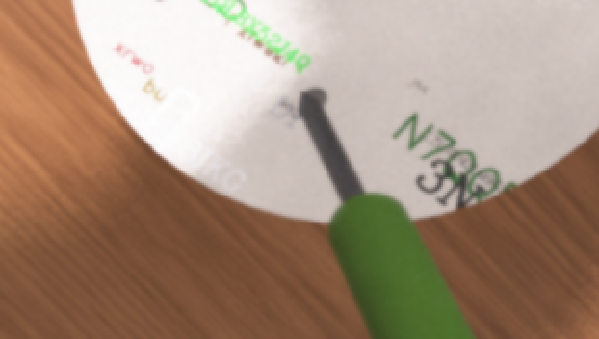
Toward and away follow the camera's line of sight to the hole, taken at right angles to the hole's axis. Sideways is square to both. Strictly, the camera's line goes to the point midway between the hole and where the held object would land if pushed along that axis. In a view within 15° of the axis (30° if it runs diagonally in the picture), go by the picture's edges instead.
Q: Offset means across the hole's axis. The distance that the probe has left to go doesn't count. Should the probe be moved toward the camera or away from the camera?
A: away from the camera
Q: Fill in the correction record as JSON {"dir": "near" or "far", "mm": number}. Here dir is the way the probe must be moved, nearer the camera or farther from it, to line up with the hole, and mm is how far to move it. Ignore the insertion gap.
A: {"dir": "far", "mm": 3.2}
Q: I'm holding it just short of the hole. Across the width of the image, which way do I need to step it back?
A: To the right.
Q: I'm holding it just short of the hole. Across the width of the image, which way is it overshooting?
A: To the left.
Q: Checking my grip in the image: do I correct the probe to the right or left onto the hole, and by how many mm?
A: Right, 1.1 mm
